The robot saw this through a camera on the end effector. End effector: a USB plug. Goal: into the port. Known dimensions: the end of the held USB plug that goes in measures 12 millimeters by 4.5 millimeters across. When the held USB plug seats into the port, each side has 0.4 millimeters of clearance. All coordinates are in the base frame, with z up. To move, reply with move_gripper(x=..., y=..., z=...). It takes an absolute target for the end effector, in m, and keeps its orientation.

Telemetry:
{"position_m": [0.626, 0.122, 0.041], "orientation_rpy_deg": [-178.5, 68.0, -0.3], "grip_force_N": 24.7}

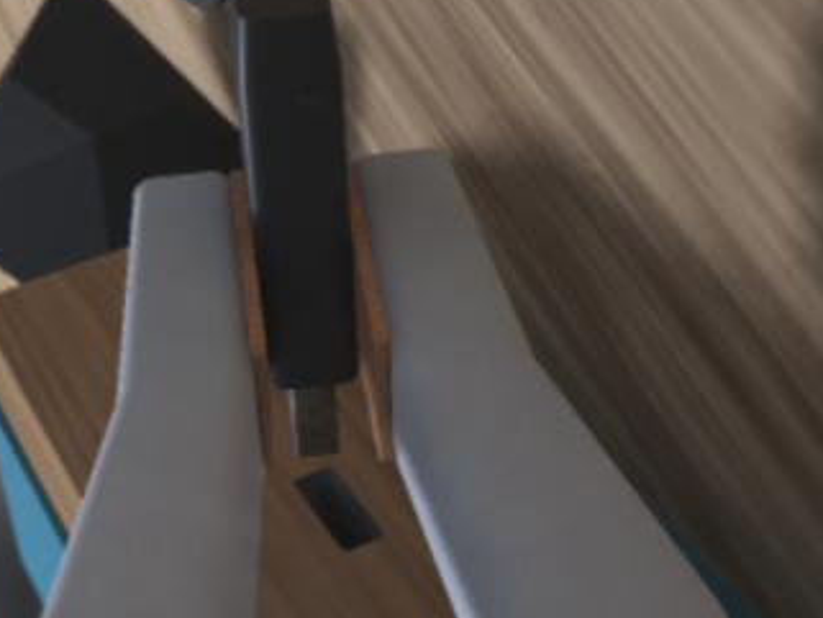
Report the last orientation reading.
[-178.5, 68.0, -0.3]
